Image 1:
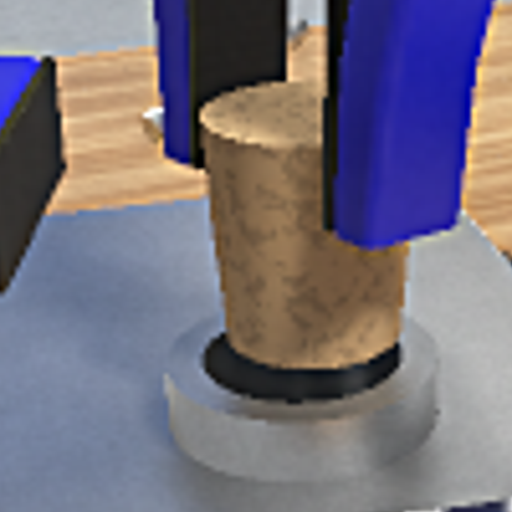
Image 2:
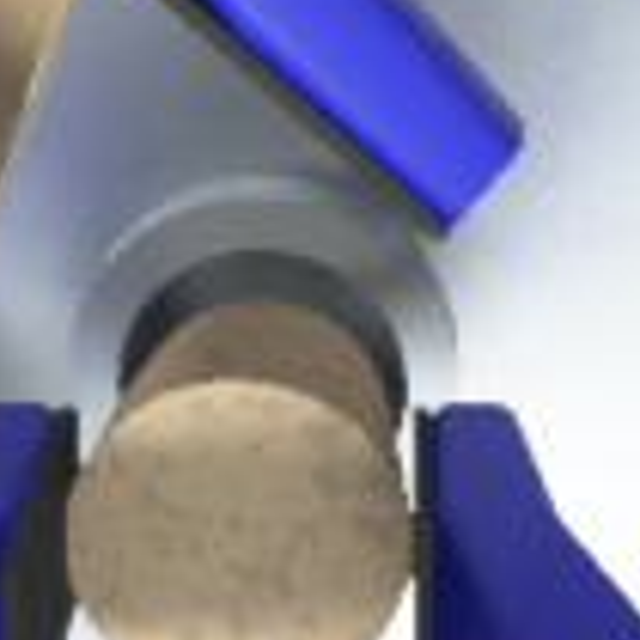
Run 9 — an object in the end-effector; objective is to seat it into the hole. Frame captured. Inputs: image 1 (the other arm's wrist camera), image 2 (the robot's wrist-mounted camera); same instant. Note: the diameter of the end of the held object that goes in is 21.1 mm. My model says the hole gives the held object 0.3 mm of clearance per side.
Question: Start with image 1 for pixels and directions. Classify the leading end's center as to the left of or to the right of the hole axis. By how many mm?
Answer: 1.3 mm right

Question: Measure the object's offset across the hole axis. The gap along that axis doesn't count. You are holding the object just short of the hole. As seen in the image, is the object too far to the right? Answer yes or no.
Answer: Yes

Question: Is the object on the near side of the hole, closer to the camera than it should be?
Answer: No

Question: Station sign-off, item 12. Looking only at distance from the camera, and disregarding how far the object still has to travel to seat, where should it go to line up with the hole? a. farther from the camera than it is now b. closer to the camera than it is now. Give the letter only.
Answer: b
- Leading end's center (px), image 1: [314, 329]
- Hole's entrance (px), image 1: [303, 354]
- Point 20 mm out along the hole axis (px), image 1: [298, 181]
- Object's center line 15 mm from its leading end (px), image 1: [311, 200]
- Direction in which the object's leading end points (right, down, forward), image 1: [0.00, 0.94, 0.33]
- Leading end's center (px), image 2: [262, 423]
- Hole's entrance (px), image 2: [262, 391]
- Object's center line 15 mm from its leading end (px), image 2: [249, 494]
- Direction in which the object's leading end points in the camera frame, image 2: [0.00, -0.37, 0.93]
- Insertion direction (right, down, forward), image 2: [0.00, -0.37, 0.93]
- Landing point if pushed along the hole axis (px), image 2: [264, 412]
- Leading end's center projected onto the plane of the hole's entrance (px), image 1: [315, 349]
